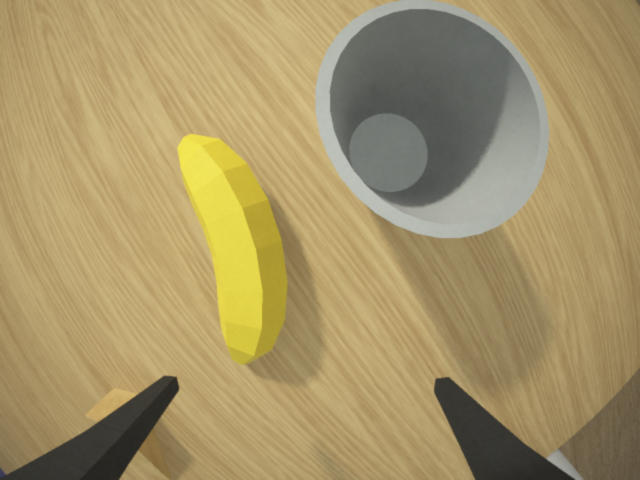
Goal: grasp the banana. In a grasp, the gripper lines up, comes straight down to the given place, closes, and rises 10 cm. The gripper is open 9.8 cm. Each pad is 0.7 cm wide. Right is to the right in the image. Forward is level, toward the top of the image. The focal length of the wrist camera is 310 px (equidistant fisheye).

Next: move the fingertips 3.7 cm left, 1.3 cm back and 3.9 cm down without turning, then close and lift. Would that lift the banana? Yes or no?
No
